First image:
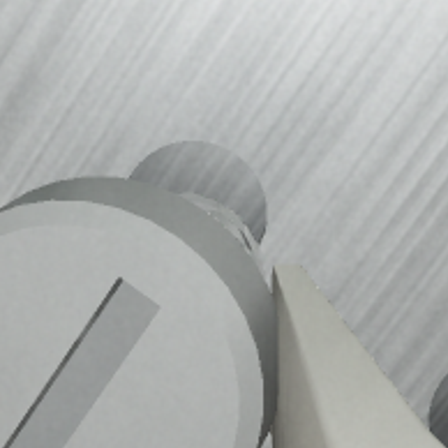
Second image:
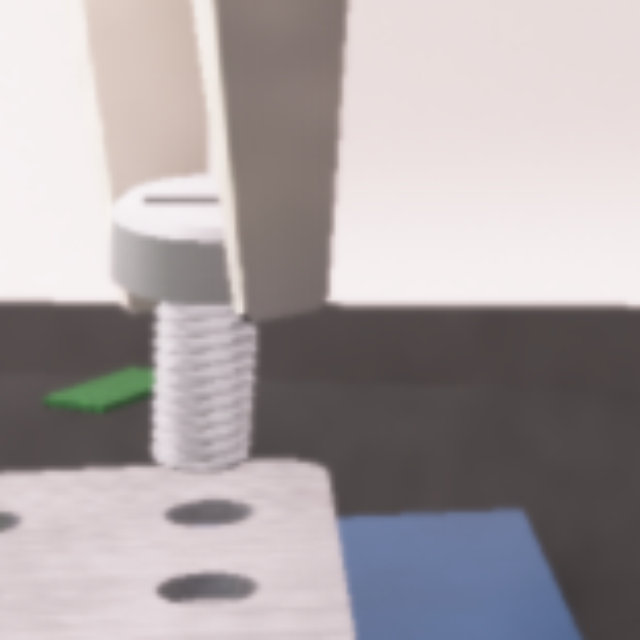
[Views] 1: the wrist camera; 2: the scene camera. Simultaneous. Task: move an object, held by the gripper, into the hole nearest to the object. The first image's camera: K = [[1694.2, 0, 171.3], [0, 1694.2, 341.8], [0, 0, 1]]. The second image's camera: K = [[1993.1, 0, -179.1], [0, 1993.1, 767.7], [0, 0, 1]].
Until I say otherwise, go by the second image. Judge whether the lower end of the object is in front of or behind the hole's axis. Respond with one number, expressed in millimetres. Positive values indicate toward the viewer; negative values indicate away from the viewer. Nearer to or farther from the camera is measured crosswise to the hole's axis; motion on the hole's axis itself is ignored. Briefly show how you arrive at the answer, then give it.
The second image: tip at [200, 455], hole at [206, 588]
The first image: tip at [189, 266], hole at [193, 213]
Let g be the gap along the axis, d the offset away from the second image's camera, and s the offset to the right in the second image
s ≈ -0.5 mm
In the second image it looks 21.5 mm out along the axis: 0.95 g + 0.32 d = 21.5
In the first image it looks 1.2 mm across the axis (right is positive): 0.97 d - 0.26 s = 1.2
Solving: g = 22.3 mm, d = 1.1 mm
=> -1.1

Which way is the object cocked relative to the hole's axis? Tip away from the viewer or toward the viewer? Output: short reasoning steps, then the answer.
If it were straight, the object would be seen about 75° from end-on
It's seen about 67° from end-on
Its tail end leans 75 - 67 = 8° toward the viewer, so its tip points away from the viewer
=> away

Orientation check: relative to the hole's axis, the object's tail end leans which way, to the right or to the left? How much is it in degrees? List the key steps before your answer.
Tip at [200, 455]
30 mm back along its center line: [208, 275]
If it were straight, that would be at [195, 269]
The difference has a component of 13.3 px to the right
At about 6.55 px/mm, that's 13.3 / 6.55 = 2.0 mm
Its tail end leans asin(2.0 / 30) = 4° that way, so its tip points to the left
=> right, 4°

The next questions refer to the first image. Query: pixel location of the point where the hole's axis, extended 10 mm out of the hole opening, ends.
[186, 234]

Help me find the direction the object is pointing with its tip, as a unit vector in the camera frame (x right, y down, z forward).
[0.23, -0.28, 0.93]

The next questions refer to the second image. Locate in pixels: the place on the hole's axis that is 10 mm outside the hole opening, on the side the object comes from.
[205, 530]

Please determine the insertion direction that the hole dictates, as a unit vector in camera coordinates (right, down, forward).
[0.10, 0.91, 0.39]

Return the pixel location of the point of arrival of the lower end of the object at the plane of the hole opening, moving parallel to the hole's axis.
[203, 586]

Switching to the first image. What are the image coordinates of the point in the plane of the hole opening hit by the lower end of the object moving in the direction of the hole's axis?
[204, 215]
